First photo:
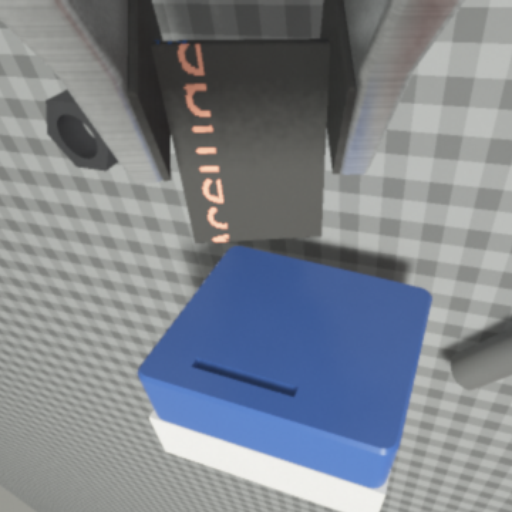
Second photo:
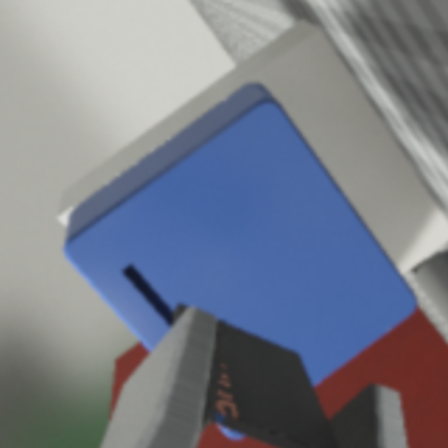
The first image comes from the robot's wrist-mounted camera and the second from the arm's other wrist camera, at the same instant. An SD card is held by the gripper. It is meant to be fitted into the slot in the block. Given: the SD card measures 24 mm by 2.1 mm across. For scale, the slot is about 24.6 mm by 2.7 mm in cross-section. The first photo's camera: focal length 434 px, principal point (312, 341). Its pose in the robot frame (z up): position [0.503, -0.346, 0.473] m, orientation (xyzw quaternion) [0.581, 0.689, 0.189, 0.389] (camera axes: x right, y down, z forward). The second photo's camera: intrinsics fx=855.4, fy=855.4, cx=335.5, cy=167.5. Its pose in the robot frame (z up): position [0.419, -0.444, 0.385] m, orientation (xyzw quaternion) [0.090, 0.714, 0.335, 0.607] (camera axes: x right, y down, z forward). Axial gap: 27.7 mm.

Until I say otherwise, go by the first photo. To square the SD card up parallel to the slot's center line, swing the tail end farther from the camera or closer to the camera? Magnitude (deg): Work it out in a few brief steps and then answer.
If it were straight, the SD card would be seen about 54° from end-on
It's seen about 54° from end-on
Its tail end leans 54 - 54 = 0°
Answer: 0 degrees

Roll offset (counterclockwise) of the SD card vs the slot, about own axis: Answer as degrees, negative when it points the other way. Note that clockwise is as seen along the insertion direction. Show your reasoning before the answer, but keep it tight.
Across its leading end, its midline runs from (195, 240) to (321, 233)
Matched to the slot, that would run from (202, 224) to (318, 250)
So it's rolled about 25° counterclockwise
Answer: 25

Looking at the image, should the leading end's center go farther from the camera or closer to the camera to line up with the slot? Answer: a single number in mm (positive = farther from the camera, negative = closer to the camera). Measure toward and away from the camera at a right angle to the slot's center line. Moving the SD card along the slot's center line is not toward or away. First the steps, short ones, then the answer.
The first photo: leading end at (259, 237), slot at (243, 376)
The second photo: leading end at (237, 332), slot at (164, 310)
Let g be the gap along the axis, d the offset away from the first photo's camera, and s the offset to the right in the first photo
s ≈ 6.5 mm
In the first photo it looks 25.9 mm out along the axis: 0.6 g + 0.8 d - 0.04 s = 25.9
In the second photo it looks 5.9 mm out along the axis: 0.43 g - 0.77 d + 0.47 s = 5.9
Solving: g = 27.8 mm, d = 11.8 mm
Answer: -11.8
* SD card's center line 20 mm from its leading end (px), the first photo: (249, 131)
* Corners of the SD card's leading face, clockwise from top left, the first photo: (195, 237), (320, 230), (321, 237), (195, 243)
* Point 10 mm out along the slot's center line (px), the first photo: (239, 347)
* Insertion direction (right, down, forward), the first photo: [-0.02, 0.65, 0.76]
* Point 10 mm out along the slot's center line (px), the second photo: (167, 333)
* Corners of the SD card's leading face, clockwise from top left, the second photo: (178, 301), (299, 352), (293, 362), (172, 312)
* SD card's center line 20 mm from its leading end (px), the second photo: (255, 393)
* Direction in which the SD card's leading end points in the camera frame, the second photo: [-0.25, -0.28, 0.93]
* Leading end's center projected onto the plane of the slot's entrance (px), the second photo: (218, 270)
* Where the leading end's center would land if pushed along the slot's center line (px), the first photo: (267, 333)
